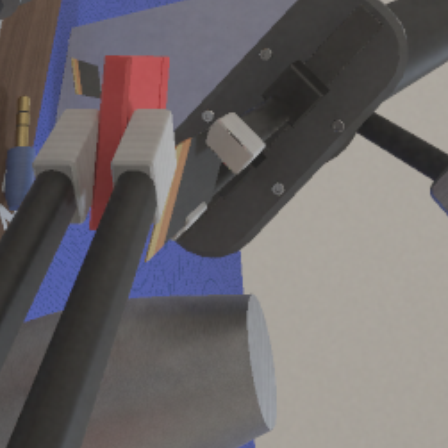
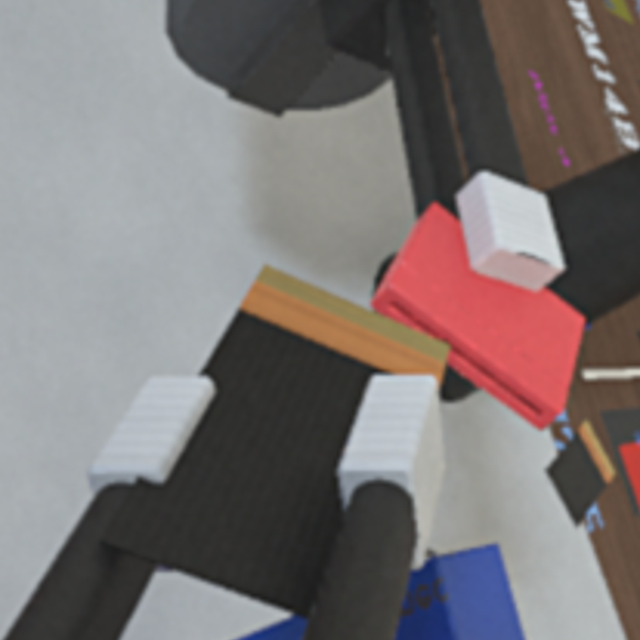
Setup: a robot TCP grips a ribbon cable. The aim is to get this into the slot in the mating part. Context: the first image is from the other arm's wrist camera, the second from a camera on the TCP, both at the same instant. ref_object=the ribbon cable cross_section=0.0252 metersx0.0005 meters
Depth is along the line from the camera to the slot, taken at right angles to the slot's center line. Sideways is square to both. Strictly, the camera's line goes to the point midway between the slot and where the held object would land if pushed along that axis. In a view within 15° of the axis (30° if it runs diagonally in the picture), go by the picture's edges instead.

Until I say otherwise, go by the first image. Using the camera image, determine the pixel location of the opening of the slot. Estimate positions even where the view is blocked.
[153, 127]
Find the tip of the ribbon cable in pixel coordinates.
[160, 204]
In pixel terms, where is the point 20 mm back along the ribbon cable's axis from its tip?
[190, 180]
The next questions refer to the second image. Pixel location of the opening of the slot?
[467, 360]
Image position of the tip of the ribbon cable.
[358, 306]
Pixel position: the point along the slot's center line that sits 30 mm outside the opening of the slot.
[405, 519]
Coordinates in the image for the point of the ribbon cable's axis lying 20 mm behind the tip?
[317, 404]
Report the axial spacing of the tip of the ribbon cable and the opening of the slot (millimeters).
6
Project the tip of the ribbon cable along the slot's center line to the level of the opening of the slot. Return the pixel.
[372, 282]
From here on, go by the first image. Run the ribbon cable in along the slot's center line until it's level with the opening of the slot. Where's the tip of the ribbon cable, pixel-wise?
[151, 210]
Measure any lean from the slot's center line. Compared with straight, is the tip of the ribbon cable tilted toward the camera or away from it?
The tip is tilted 5.0° away from the camera.
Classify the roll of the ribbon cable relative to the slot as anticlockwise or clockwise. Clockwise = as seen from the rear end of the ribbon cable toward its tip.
anticlockwise
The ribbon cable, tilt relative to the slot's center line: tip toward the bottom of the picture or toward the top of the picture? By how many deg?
1.3 deg down
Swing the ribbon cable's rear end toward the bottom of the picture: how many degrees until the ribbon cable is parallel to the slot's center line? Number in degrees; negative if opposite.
1.3
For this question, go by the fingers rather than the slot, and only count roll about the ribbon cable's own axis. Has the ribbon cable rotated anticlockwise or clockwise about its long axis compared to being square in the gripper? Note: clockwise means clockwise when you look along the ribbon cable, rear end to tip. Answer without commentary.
clockwise
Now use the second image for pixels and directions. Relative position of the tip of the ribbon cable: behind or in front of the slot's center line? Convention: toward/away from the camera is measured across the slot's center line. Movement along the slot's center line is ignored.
in front
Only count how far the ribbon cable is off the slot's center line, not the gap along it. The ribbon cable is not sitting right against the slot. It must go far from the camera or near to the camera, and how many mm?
Far from the camera, by 5 mm.
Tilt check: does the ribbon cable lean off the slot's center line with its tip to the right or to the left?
left
